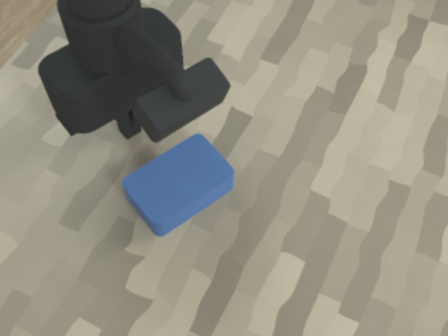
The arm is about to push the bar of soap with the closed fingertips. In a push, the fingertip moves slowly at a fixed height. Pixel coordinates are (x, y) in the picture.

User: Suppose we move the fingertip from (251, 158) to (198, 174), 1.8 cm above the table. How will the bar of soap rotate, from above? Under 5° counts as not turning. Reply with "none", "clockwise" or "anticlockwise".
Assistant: none

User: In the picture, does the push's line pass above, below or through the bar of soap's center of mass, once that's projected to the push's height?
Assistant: Through it
